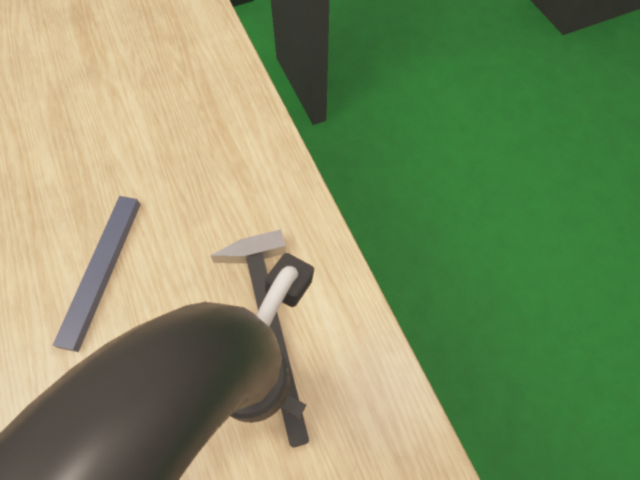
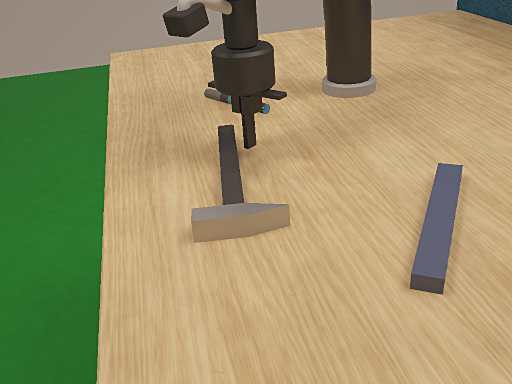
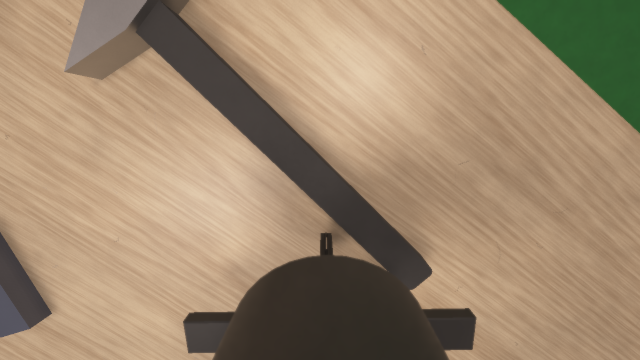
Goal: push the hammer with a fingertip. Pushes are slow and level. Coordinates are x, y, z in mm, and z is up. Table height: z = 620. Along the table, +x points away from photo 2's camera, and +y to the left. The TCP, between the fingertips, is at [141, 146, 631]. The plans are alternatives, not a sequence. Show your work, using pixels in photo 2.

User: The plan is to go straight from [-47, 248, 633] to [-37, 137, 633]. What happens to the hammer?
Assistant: Center of mass: [231, 212]
Path: [146, 227] to [257, 215]
Looking along the push, its line passes 13 mm right of the center of mass.
Pushing on the right turns it counterclockwise.
Answer: It slides, and turns counterclockwise by about 25° (seen from above).

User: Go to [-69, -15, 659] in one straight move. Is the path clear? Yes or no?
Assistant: Path of the gripper's tip: [250, 146] to [419, 198]
Height above the table: 11 mm to 39 mm
Nothing is in the way.
Answer: Yes

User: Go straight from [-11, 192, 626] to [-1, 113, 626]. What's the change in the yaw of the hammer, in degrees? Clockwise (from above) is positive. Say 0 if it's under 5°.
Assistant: Center of mass: [231, 212]
Path: [205, 211] to [279, 202]
Looking along the push, its line passes 19 mm left of the center of mass.
Pushing on the left turns it clockwise.
Answer: 58

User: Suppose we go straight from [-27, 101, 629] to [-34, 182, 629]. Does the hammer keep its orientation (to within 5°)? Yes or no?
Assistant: Center of mass: [231, 212]
Path: [292, 211] to [213, 219]
Looking along the push, its line passes 5 mm left of the center of mass.
Pushing on the left turns it clockwise.
Answer: No

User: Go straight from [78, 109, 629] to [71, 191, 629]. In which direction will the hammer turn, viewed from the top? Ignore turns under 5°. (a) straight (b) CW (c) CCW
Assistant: Center of mass: [231, 212]
Path: [280, 166] to [212, 173]
Looking along the push, its line passes 100 mm right of the center of mass.
Pushing on the right turns it counterclockwise.
Answer: c

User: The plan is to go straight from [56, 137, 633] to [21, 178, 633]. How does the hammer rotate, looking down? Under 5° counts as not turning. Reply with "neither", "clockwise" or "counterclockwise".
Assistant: Center of mass: [231, 212]
Path: [256, 173] to [220, 190]
Looking along the push, its line passes 46 mm right of the center of mass.
Pushing on the right turns it counterclockwise.
Answer: counterclockwise

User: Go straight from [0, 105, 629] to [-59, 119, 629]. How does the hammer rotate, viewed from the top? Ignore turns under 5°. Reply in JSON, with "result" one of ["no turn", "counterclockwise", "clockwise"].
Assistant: Center of mass: [231, 212]
Path: [287, 198] to [276, 229]
Looking along the push, its line passes 51 mm left of the center of mass.
Pushing on the left turns it clockwise.
Answer: {"result": "clockwise"}

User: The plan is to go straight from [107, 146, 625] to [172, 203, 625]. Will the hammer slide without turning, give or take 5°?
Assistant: Center of mass: [231, 212]
Path: [250, 162] to [209, 144]
Looking along the push, its line passes 101 mm right of the center of mass.
Pushing on the right turns it counterclockwise.
Answer: No
